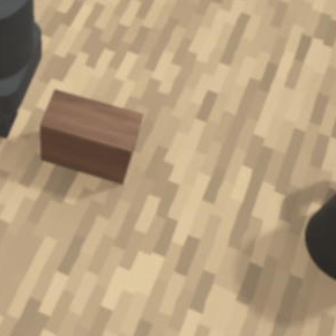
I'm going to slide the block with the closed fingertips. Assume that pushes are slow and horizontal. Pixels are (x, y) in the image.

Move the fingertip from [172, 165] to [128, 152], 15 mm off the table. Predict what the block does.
It slides along with almost no turn.
